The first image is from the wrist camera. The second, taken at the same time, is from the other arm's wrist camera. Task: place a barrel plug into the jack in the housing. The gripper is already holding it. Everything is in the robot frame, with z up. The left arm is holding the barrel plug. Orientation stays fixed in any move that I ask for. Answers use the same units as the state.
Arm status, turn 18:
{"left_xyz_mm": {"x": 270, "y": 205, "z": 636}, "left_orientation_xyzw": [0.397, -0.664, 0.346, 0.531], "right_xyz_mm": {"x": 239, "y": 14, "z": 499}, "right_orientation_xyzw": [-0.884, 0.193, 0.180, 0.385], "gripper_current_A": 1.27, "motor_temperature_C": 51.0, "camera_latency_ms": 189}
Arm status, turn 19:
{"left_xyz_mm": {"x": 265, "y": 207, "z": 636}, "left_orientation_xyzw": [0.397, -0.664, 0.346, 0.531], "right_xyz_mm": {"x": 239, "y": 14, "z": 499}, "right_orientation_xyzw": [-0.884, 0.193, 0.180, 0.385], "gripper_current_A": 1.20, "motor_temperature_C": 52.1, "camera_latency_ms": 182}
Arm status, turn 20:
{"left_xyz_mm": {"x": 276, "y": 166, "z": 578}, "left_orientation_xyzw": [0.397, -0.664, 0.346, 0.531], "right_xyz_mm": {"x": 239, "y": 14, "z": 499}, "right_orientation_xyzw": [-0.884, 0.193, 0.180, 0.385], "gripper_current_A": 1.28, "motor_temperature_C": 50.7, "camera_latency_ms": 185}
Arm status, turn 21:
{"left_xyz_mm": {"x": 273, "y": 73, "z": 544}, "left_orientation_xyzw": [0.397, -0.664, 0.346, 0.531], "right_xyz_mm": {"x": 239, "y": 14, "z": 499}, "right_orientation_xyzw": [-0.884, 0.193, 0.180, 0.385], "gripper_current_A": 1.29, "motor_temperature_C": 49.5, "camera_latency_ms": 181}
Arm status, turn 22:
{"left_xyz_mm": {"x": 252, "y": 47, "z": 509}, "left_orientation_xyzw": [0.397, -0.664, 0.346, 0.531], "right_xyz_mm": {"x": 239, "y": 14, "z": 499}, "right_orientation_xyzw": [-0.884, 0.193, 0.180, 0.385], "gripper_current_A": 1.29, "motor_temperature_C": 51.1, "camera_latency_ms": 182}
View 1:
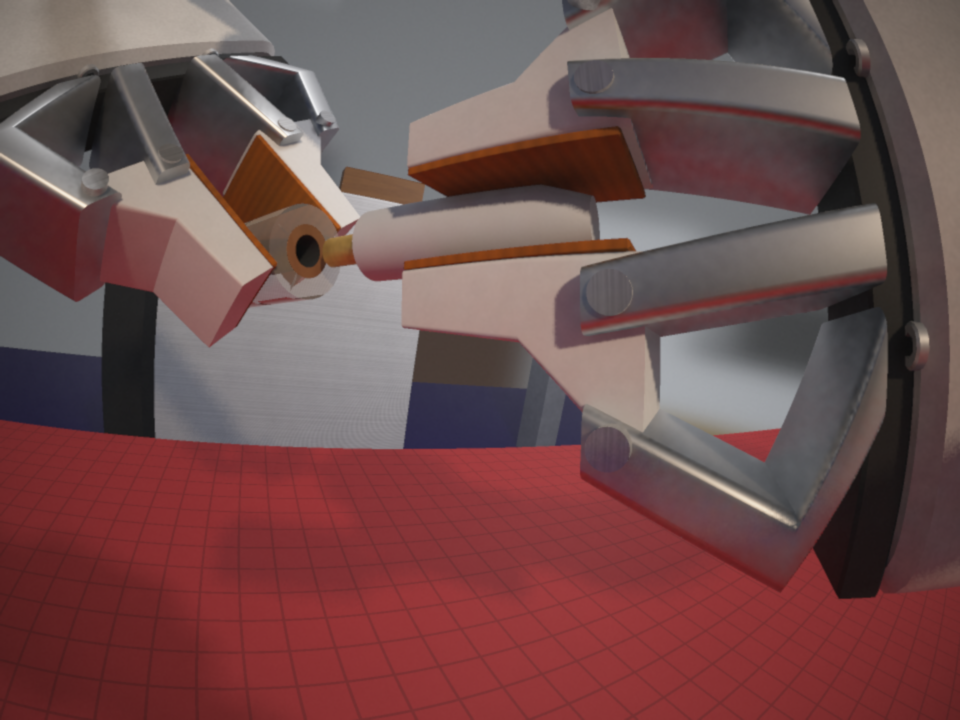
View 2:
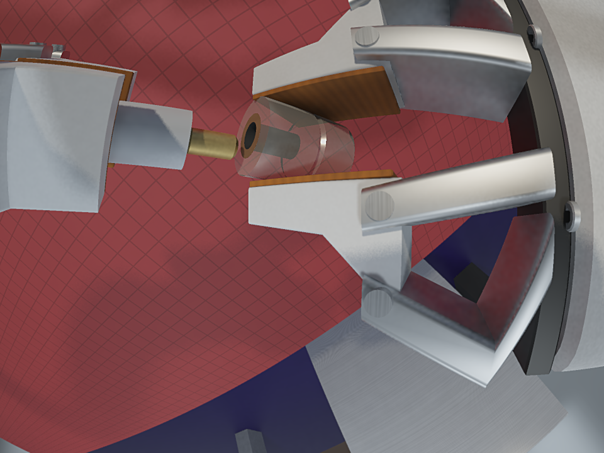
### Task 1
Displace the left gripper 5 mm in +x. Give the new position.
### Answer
{"x": 257, "y": 47, "z": 509}

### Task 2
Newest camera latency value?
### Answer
182 ms

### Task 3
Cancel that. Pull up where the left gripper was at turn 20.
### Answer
{"x": 276, "y": 166, "z": 578}
